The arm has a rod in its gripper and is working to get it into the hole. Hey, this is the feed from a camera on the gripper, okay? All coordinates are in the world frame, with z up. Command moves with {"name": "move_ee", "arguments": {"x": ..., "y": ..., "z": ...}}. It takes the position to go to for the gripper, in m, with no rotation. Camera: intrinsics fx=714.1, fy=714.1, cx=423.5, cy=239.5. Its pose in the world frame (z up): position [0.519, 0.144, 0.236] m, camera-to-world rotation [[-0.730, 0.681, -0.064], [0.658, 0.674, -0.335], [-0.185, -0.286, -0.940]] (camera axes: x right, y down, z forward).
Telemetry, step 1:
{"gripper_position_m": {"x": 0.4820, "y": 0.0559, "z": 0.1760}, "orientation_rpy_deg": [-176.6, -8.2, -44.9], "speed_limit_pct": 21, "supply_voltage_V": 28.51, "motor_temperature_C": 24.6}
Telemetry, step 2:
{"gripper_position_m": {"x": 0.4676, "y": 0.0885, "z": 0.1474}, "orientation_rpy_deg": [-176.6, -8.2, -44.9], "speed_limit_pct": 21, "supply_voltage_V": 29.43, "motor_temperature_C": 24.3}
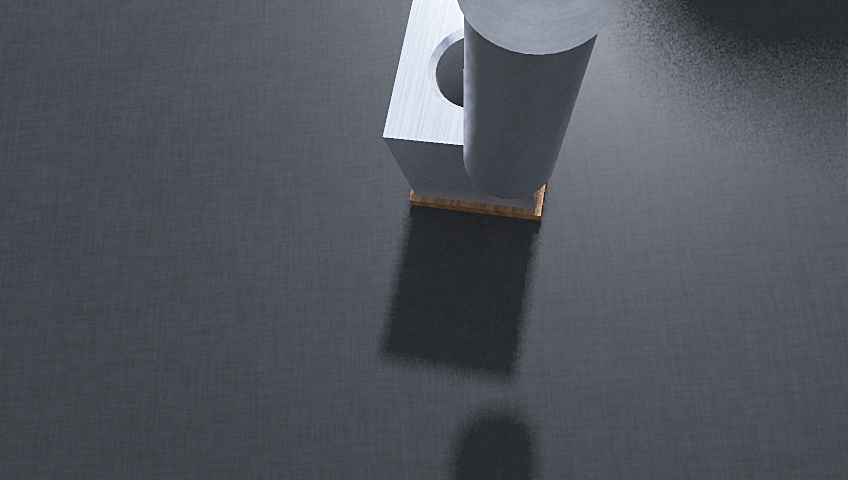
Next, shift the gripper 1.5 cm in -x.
{"name": "move_ee", "arguments": {"x": 0.4526, "y": 0.0885, "z": 0.1474}}

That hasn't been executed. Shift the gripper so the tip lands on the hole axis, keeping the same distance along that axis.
{"name": "move_ee", "arguments": {"x": 0.4521, "y": 0.0571, "z": 0.1474}}
